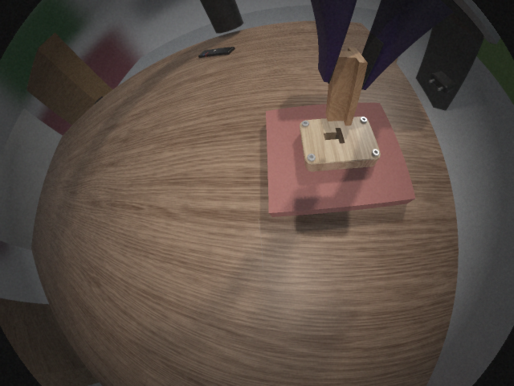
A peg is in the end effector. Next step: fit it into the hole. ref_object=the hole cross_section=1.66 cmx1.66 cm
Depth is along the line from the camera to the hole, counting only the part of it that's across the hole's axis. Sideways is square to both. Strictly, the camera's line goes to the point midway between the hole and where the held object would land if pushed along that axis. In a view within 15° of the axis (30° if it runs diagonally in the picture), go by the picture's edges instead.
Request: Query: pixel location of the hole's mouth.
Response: [333, 135]
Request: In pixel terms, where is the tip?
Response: [337, 117]
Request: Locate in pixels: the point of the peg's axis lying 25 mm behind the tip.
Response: [342, 90]
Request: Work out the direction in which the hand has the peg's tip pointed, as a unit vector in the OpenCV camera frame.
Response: [0.23, 0.31, 0.92]
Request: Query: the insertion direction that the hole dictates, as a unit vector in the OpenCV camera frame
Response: [0.26, 0.32, 0.91]
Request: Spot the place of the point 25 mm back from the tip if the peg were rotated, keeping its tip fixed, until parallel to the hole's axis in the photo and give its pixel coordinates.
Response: [340, 90]
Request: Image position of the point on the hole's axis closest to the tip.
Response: [337, 113]
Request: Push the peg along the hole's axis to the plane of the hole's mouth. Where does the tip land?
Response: [333, 139]
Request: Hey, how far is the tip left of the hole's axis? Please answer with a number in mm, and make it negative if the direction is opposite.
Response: -0.7
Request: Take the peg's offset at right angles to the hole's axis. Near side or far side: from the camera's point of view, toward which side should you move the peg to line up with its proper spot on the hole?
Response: Far side
